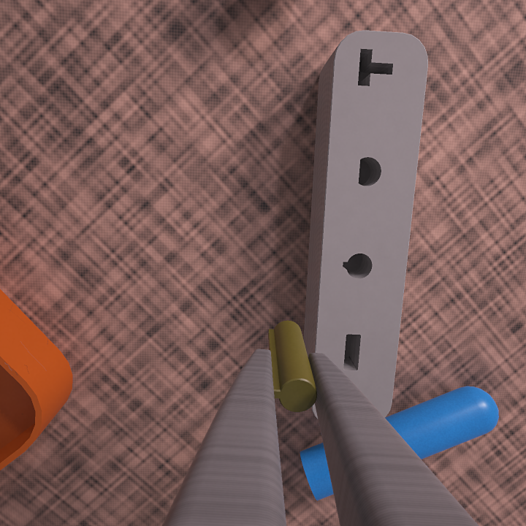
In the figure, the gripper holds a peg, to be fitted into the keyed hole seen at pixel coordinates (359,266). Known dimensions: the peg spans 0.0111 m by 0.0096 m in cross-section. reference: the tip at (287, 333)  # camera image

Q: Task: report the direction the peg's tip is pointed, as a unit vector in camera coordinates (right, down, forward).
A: [-0.02, -0.24, 0.97]

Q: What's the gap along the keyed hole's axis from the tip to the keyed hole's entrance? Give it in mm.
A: 24.7 mm

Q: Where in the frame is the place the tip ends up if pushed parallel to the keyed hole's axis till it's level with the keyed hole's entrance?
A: (280, 309)

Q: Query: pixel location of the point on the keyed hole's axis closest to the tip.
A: (381, 282)

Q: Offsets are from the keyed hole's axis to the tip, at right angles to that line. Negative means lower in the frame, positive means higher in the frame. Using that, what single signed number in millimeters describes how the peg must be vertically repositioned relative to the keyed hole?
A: +17.3 mm

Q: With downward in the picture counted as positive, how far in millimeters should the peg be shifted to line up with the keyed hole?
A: -17.3 mm

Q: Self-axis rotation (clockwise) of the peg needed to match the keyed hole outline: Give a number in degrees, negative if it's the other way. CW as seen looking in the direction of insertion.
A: -3

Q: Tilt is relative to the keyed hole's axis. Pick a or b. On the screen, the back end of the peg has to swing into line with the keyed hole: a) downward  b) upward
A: b

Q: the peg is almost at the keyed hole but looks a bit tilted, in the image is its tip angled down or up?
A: its tip is angled up.
